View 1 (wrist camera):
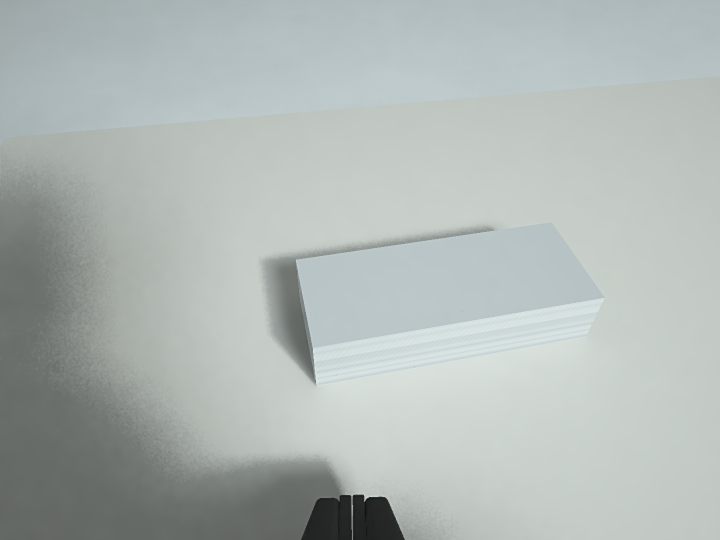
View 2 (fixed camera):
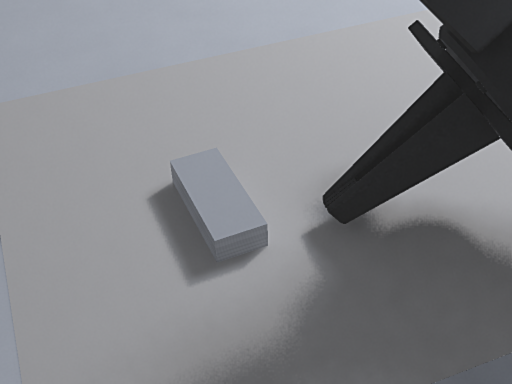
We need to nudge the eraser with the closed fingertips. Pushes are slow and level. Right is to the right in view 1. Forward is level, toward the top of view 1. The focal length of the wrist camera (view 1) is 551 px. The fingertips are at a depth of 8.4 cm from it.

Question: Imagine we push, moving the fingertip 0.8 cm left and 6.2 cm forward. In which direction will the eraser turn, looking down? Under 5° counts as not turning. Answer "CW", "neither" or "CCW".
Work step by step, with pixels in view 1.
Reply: The push goes from [352, 532] to [319, 250].
In view 1, it goes mostly up.
The center of mass is at [441, 298].
The push's line passes left of the center of mass.
Pushing up, left of the center of mass, turns it clockwise.
Answer: CW

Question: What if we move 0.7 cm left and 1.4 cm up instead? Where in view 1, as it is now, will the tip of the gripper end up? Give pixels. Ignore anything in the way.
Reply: [300, 494]

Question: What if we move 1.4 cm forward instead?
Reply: [353, 447]

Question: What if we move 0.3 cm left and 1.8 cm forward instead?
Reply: [337, 423]

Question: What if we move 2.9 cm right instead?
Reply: [543, 532]
